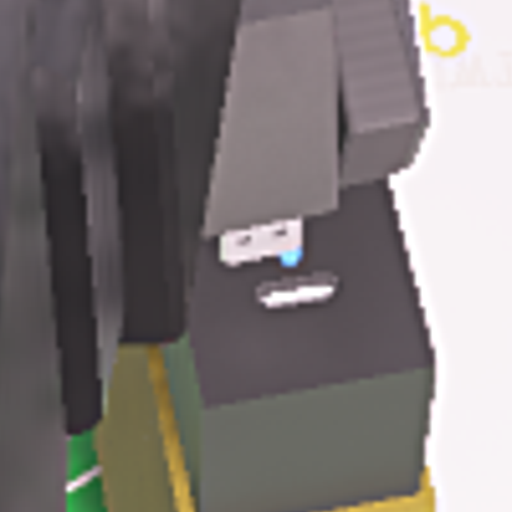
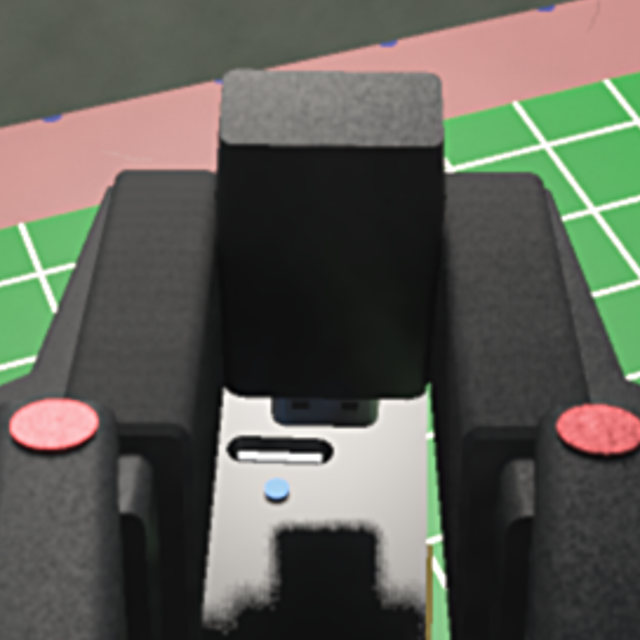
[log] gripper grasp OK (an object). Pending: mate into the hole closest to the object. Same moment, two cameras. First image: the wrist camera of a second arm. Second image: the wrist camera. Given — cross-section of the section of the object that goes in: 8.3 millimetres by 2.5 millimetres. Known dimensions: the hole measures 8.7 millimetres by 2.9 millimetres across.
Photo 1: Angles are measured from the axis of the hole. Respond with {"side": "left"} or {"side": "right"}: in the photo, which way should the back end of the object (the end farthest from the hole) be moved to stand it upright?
{"side": "right"}
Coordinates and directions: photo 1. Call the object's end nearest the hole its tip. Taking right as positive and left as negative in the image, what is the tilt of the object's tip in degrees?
3°
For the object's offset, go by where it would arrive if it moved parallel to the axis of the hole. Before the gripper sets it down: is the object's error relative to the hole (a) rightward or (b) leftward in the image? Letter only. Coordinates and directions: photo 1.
b
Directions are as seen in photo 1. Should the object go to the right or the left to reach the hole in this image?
The right
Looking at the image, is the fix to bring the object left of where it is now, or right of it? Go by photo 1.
The fix is to bring it right.
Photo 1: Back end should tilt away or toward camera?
toward
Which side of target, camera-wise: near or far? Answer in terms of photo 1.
Far.
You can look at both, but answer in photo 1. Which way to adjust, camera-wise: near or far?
Near.
